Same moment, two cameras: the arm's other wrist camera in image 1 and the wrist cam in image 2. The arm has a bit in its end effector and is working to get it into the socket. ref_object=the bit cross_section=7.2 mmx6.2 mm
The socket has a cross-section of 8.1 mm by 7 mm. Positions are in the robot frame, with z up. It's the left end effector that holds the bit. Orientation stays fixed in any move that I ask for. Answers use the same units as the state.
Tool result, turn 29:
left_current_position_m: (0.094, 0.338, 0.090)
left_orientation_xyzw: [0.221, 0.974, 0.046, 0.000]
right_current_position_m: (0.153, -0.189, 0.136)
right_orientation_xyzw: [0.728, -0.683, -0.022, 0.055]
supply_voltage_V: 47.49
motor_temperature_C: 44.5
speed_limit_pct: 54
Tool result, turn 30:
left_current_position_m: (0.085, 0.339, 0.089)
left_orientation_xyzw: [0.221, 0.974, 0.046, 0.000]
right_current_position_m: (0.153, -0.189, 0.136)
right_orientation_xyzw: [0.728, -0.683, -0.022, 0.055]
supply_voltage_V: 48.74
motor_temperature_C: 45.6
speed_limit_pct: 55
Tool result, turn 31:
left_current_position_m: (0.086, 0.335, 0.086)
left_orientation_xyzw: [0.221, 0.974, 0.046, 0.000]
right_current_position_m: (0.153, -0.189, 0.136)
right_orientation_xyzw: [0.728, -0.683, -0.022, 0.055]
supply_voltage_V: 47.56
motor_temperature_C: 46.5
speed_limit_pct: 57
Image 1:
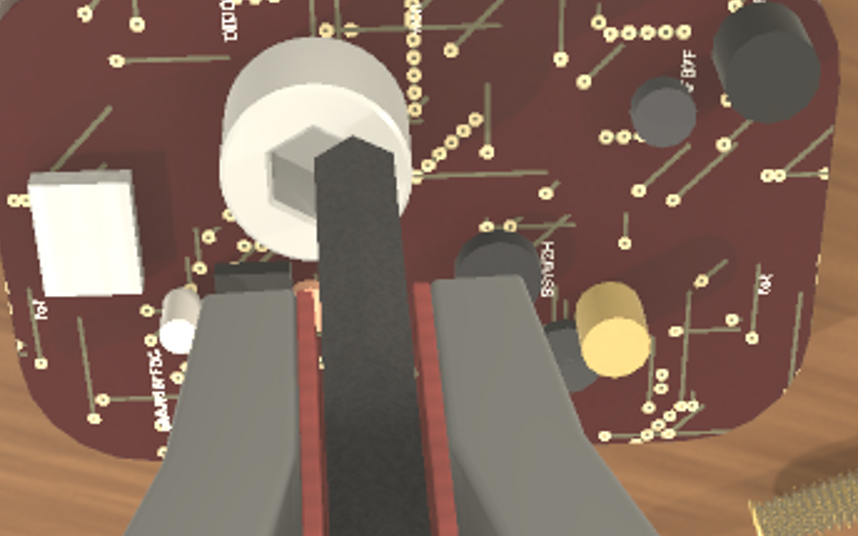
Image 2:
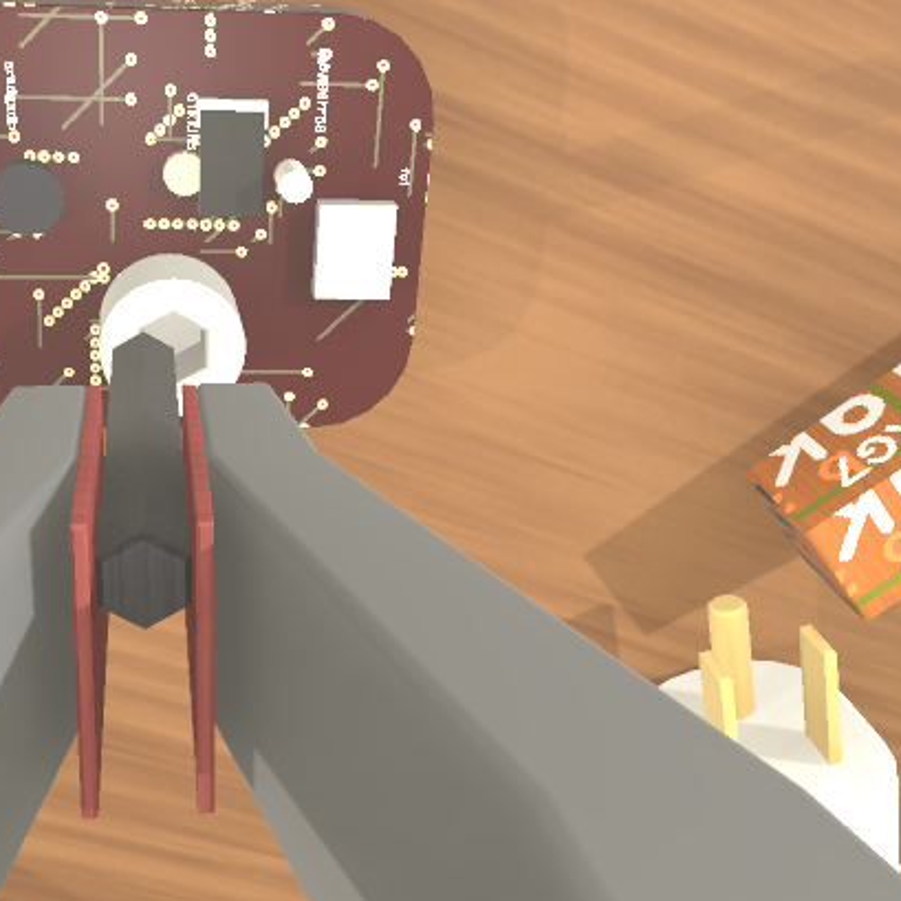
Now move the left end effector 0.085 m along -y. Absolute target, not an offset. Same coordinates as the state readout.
(0.086, 0.250, 0.086)
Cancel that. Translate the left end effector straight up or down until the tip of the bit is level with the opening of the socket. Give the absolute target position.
(0.086, 0.335, 0.085)
